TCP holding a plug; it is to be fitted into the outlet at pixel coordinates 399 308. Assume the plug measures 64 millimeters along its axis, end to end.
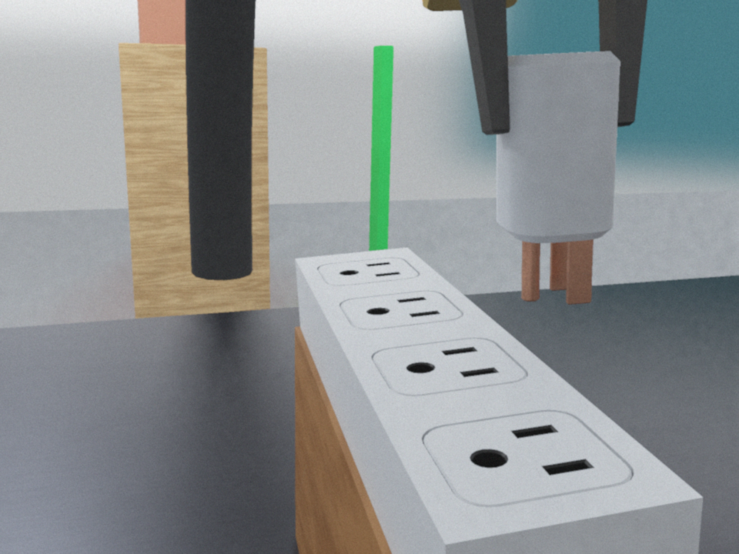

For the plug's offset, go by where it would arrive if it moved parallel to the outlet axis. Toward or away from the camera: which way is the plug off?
Away from the camera
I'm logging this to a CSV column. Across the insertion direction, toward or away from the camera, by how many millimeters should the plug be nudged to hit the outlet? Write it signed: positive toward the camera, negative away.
8.4
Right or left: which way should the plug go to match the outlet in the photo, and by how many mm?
Left, 40.5 mm
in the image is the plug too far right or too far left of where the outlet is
too far right
